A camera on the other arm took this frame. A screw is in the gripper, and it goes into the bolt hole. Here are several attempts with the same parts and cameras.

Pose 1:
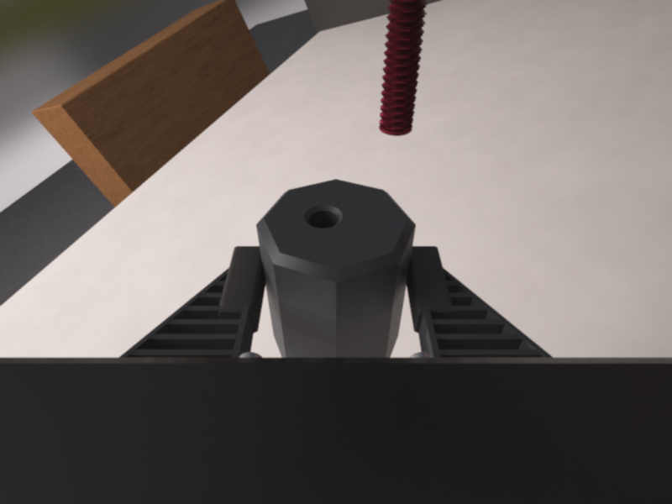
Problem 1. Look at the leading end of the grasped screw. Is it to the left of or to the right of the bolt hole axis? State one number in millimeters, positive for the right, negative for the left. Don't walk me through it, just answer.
17.3
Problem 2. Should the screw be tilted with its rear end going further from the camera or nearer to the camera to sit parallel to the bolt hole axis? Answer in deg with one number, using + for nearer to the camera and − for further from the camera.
4
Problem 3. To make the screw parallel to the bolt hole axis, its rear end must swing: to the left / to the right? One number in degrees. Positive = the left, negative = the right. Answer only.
0
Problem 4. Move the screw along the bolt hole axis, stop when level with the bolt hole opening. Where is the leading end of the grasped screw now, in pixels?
(386, 218)

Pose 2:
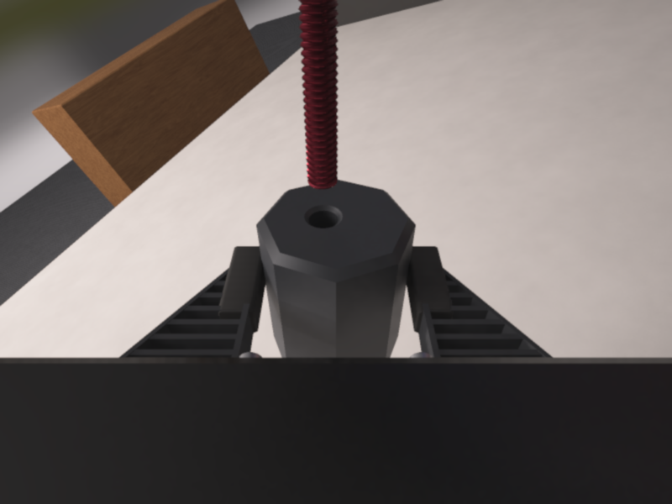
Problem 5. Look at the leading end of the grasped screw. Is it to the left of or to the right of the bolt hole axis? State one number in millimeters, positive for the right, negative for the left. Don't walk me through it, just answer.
0.0
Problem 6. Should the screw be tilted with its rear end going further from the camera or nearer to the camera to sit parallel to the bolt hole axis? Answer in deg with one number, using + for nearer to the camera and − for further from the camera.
0
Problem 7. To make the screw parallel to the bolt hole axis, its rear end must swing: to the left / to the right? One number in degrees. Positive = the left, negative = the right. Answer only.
0
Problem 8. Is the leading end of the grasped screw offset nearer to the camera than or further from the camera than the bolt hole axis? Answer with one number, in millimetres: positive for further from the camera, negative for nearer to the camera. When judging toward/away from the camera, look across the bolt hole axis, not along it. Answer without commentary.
0.0
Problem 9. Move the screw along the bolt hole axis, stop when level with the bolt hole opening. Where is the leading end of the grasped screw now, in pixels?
(323, 216)

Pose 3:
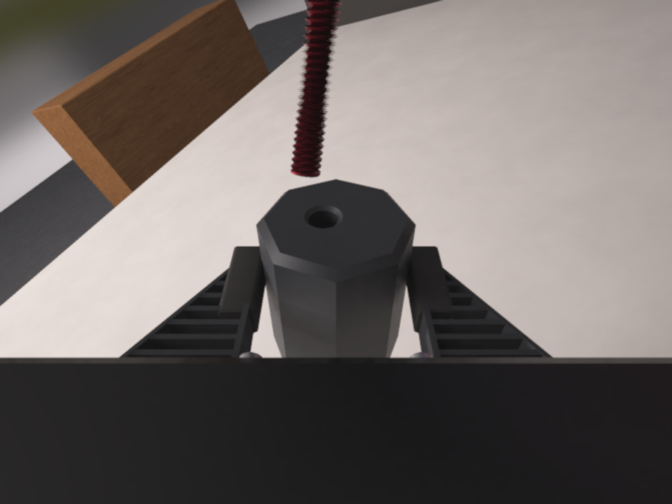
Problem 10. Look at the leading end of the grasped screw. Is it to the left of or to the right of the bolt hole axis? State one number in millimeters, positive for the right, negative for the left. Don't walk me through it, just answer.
-4.4
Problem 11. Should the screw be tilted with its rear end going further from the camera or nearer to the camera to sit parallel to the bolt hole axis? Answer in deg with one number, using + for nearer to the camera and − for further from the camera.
19
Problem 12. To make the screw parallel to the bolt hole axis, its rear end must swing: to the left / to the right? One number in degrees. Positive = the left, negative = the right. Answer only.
9
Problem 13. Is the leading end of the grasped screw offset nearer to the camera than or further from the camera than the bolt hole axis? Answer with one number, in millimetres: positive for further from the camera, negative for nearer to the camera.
1.2
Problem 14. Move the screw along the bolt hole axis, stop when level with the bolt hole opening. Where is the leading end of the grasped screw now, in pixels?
(307, 214)

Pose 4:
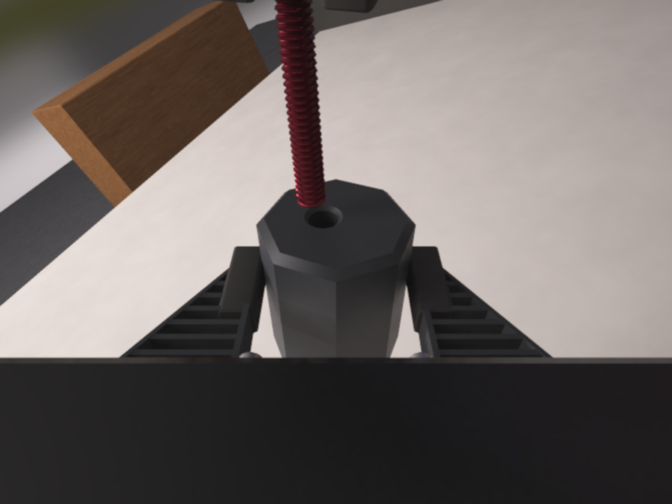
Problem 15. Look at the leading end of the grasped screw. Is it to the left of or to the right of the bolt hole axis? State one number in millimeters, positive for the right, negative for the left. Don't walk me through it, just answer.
-3.1
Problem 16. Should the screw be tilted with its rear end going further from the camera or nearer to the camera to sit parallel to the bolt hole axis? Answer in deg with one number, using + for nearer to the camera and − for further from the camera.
1
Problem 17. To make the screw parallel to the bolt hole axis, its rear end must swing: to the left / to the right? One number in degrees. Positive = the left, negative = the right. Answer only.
-2
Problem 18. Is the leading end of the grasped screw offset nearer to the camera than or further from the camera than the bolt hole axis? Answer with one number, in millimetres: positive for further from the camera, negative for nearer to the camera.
1.5
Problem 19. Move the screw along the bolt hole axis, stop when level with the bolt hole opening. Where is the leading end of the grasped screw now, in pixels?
(312, 213)

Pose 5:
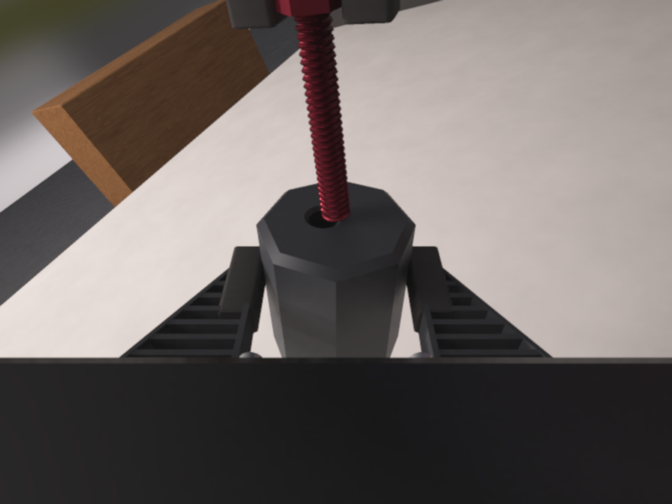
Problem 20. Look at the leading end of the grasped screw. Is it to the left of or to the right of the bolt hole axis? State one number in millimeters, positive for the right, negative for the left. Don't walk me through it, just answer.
3.5
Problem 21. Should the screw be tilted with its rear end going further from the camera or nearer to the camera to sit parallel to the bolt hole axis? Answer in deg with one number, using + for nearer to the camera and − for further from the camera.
2
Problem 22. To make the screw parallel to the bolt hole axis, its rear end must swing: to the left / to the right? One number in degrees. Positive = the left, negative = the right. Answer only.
-5
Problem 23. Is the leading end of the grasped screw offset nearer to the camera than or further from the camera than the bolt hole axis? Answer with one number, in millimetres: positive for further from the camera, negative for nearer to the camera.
-1.0
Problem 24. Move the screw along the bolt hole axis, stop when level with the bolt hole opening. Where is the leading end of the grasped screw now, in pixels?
(336, 218)

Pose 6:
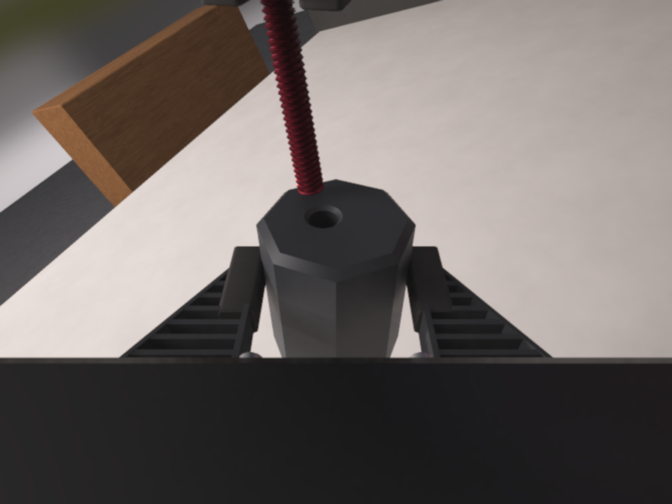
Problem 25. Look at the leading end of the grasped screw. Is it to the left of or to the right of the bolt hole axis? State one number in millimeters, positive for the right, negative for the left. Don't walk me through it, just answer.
-3.2
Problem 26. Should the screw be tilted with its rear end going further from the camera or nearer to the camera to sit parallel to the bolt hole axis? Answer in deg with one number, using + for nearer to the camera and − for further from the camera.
5
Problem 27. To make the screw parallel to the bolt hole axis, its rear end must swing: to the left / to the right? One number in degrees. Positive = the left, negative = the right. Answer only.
-7
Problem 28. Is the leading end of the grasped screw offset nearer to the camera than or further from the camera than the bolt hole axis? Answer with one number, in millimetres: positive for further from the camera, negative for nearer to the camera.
10.7
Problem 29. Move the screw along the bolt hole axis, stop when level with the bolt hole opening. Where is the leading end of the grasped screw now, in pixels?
(311, 194)

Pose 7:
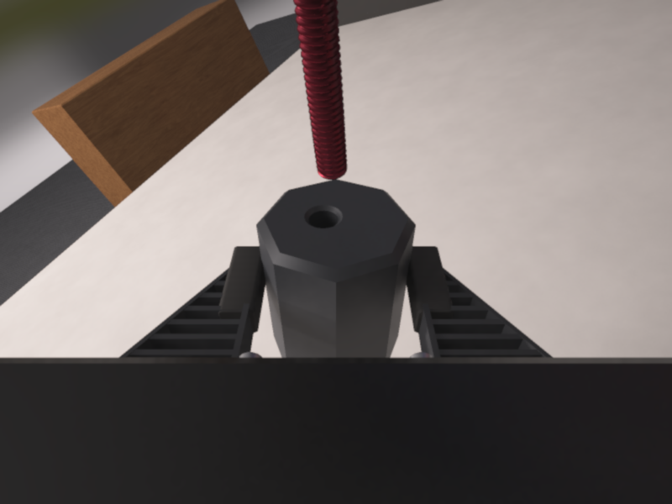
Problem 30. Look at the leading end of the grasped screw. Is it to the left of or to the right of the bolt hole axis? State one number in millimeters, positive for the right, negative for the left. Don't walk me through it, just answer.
2.5
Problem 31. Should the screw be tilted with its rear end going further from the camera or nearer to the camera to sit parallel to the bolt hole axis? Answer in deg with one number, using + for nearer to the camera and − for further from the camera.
-13
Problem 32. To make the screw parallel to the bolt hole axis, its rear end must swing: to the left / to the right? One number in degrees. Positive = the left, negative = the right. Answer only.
-4
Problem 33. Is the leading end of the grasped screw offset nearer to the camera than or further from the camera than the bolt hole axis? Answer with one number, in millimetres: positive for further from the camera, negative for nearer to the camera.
1.1
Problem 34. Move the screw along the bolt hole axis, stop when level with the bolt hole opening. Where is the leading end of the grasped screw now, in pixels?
(332, 213)

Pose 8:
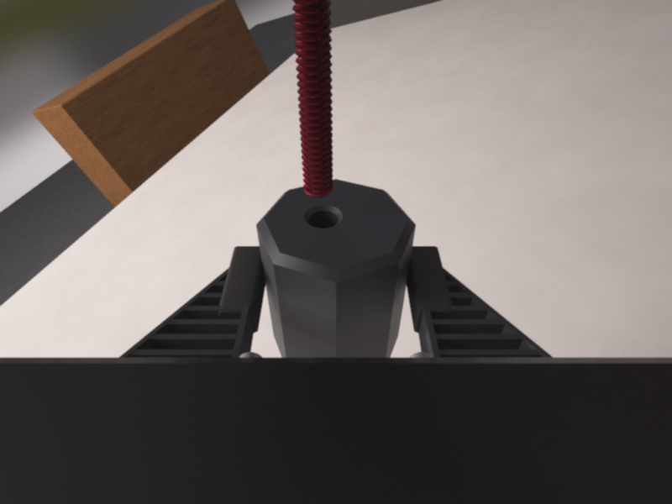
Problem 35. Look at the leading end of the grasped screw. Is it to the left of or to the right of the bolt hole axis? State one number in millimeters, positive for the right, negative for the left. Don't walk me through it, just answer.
-1.1
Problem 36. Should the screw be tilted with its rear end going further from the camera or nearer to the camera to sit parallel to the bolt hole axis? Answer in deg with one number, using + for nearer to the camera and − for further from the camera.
0
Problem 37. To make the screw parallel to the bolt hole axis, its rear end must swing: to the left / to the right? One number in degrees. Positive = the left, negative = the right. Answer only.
0
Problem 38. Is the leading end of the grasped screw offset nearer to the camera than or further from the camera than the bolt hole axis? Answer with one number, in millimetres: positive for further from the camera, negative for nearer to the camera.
1.7
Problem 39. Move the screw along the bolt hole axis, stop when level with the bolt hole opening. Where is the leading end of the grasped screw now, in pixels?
(319, 212)
